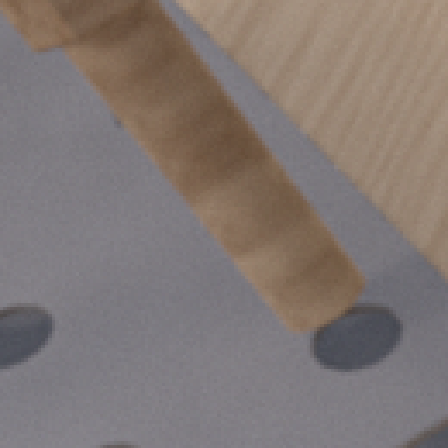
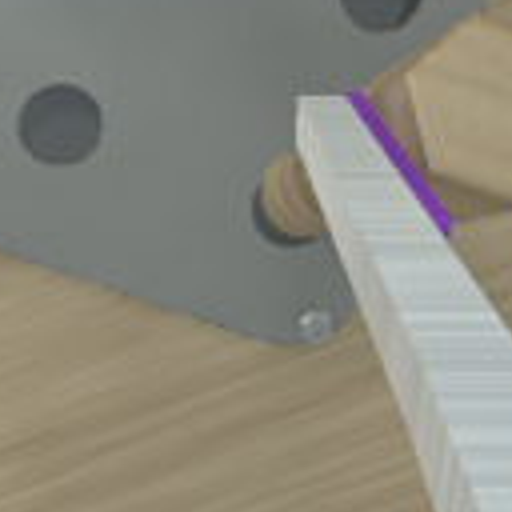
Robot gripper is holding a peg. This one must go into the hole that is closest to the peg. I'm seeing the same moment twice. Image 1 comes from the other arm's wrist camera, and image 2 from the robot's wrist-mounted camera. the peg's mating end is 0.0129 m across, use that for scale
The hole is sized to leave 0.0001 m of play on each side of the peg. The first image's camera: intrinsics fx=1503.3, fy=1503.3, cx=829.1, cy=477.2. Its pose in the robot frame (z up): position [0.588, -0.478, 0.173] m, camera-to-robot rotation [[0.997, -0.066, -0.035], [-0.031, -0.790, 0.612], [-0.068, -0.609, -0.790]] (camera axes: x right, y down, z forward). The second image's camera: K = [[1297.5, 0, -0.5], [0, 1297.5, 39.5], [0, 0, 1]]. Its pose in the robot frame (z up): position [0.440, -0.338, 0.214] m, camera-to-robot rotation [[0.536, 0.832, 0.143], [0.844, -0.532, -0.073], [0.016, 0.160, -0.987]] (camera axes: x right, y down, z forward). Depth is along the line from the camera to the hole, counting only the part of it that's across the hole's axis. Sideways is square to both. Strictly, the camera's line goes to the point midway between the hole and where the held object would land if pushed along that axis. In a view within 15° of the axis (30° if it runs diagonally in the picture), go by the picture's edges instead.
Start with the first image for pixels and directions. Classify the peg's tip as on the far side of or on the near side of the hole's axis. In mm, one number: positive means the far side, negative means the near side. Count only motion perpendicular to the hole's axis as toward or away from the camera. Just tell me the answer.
3

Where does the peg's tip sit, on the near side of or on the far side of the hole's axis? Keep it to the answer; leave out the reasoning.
Far side

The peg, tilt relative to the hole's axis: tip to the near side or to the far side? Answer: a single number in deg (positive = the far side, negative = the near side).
-18

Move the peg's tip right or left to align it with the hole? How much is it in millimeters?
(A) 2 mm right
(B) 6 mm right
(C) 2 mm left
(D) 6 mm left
A

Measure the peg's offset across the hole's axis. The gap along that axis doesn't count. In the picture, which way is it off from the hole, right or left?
left
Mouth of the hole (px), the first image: x=356, y=337
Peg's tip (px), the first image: x=326, y=302
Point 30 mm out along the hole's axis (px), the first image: x=282, y=176
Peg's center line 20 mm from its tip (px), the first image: x=237, y=187
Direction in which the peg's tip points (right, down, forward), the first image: [0.39, 0.69, 0.61]
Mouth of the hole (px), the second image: x=293, y=207
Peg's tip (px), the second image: x=303, y=194
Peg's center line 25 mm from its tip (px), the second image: x=347, y=175
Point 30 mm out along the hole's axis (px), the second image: x=347, y=273
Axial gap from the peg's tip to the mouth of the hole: 5 mm
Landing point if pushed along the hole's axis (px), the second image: x=295, y=184
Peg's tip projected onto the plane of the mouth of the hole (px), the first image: x=338, y=328
